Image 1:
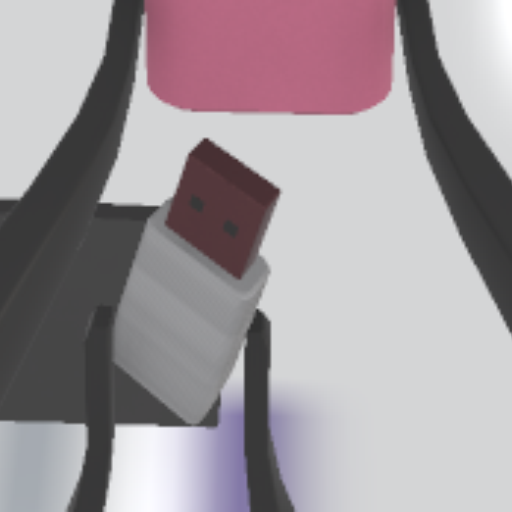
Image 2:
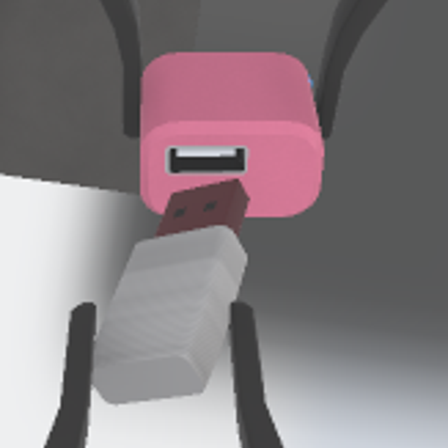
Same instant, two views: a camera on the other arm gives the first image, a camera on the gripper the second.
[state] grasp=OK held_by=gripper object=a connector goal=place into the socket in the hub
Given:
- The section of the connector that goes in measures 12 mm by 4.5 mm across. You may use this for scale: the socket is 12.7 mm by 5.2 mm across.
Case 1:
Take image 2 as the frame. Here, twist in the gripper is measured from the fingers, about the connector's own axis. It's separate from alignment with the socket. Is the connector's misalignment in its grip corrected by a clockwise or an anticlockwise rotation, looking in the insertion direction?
Clockwise
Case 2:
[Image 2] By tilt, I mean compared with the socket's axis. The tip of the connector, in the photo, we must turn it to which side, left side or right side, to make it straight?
left
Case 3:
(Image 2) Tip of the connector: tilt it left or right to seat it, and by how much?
Left by 16°
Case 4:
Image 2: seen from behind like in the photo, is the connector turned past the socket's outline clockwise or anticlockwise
anticlockwise
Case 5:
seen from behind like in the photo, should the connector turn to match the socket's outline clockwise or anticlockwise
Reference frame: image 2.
clockwise
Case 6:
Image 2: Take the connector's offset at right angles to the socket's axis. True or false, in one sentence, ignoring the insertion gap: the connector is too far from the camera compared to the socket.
False, it is not too far from the camera.
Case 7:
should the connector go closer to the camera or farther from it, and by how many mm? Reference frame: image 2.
farther from the camera, 2.2 mm
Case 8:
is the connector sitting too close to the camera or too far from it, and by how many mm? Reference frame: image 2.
too close to the camera, 2.2 mm
